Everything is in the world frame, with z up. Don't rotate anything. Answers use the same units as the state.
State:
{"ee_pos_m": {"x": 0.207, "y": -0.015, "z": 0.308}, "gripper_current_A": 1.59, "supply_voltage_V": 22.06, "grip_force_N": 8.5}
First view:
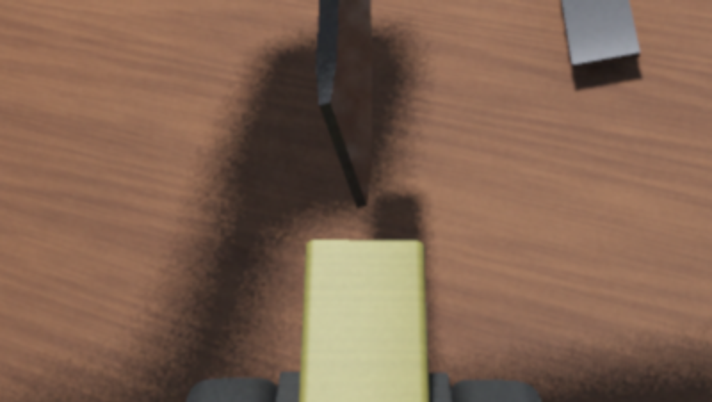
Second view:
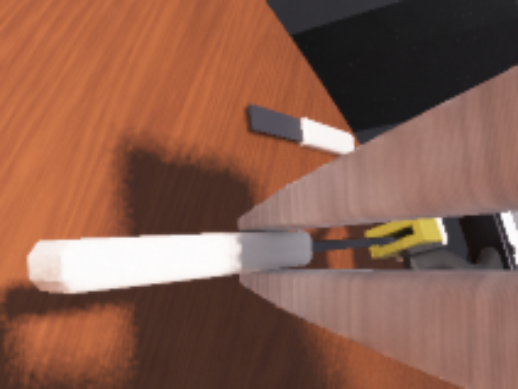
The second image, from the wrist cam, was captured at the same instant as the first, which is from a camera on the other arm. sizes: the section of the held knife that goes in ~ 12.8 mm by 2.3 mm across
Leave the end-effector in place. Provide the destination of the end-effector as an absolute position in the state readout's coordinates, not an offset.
{"x": 0.207, "y": -0.015, "z": 0.308}
